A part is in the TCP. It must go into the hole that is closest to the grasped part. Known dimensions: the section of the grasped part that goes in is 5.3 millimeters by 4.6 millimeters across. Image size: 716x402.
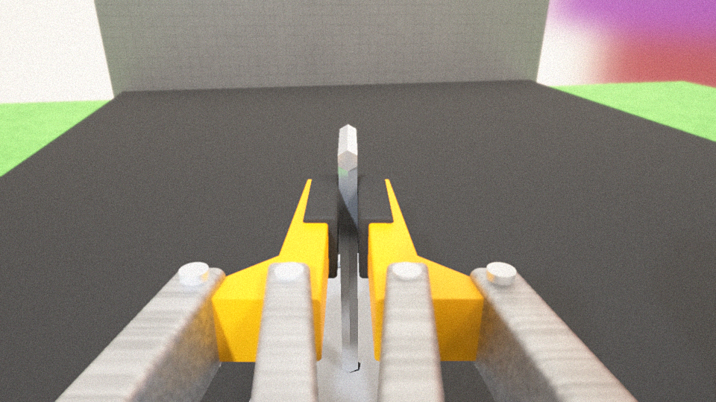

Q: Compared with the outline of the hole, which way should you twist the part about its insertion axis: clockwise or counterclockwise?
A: Twist it clockwise.
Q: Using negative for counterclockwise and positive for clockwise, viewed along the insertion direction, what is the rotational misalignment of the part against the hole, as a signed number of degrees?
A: -10°
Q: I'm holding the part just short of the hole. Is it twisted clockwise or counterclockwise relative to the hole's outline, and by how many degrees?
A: Counterclockwise, 10 degrees.
